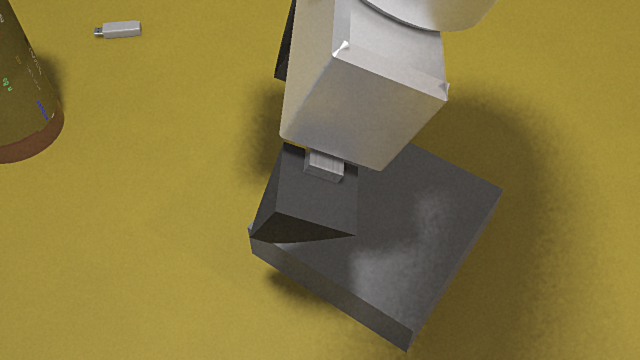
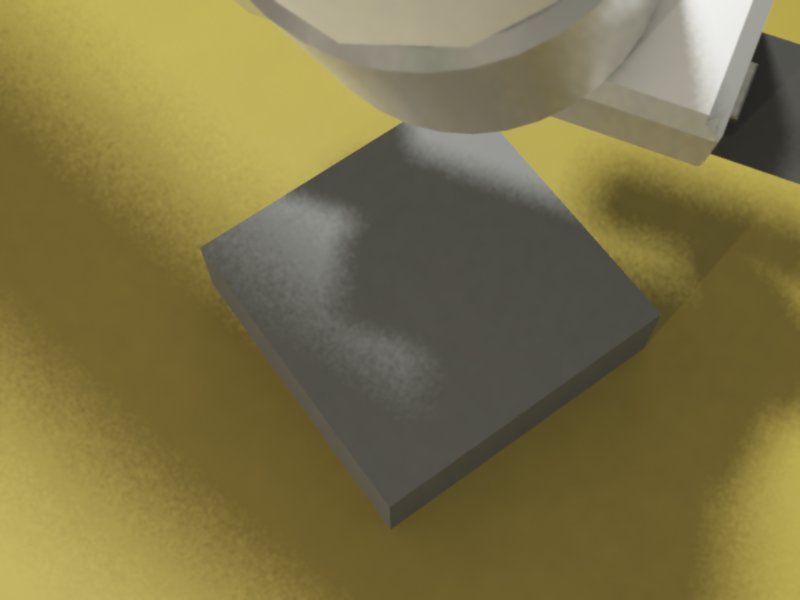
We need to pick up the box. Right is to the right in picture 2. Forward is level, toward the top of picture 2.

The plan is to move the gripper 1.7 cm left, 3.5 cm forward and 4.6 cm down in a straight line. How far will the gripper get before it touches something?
All the way
